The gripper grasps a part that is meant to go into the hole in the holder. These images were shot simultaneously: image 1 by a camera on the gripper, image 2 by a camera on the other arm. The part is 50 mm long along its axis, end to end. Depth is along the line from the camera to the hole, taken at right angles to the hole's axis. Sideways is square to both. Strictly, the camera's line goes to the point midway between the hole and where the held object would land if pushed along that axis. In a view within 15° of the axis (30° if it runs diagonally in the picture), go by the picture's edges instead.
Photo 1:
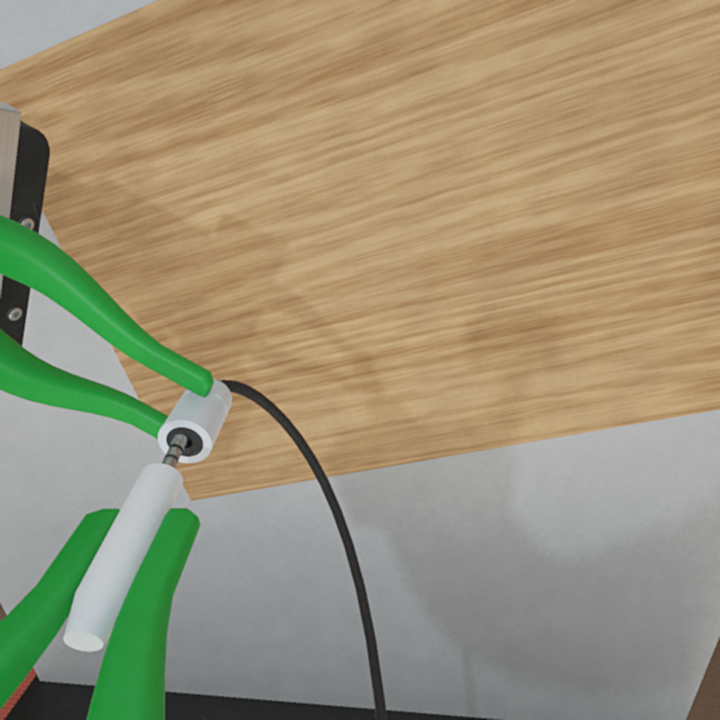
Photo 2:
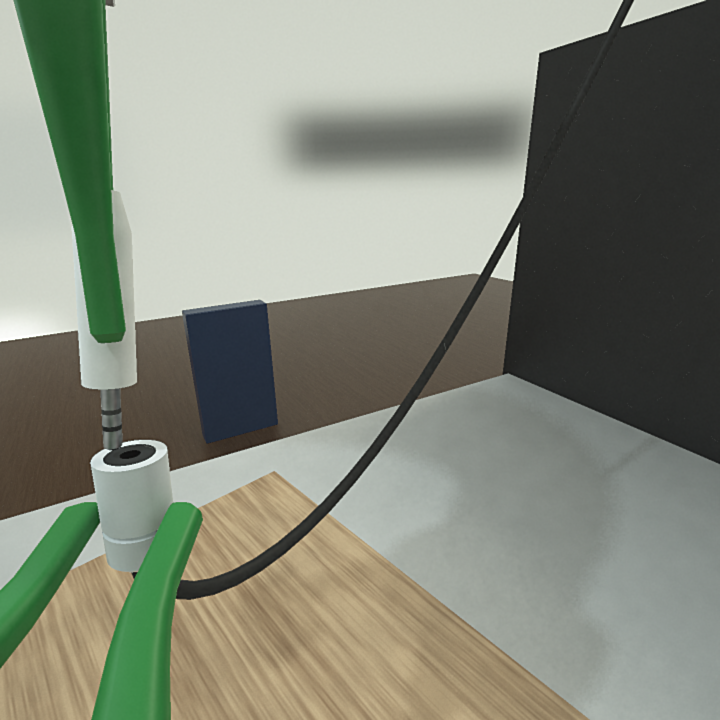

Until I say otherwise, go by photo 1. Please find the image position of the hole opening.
[184, 442]

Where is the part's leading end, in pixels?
[181, 438]

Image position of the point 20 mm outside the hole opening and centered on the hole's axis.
[155, 496]

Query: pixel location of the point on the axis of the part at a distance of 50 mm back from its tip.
[83, 641]

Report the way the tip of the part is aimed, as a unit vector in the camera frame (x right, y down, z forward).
[0.00, -0.53, 0.85]

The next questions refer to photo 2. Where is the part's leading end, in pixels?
[113, 447]

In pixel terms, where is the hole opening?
[130, 454]

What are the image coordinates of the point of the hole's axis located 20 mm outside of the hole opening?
[117, 362]

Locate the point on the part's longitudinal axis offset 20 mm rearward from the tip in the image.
[108, 352]

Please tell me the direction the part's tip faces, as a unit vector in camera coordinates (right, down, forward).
[-0.07, 0.97, 0.22]

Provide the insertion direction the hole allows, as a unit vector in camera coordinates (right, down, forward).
[0.00, 0.97, 0.26]

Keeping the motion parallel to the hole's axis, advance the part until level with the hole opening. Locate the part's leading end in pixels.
[114, 456]

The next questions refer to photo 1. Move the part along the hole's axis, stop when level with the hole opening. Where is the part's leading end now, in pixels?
[184, 433]

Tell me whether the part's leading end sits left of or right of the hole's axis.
Left

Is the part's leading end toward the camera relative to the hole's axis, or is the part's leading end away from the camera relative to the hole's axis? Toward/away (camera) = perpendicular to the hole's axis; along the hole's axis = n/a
Toward

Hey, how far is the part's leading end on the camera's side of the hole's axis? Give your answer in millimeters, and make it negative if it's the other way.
2.6

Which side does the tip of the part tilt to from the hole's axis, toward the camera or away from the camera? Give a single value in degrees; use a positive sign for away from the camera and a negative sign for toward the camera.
-4

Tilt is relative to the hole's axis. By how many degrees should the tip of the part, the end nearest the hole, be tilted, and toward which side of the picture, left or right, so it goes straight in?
3° to the right

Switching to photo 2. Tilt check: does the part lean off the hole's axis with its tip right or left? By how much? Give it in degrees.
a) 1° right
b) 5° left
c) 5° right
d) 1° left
b

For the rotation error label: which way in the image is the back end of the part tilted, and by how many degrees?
Right, 5°
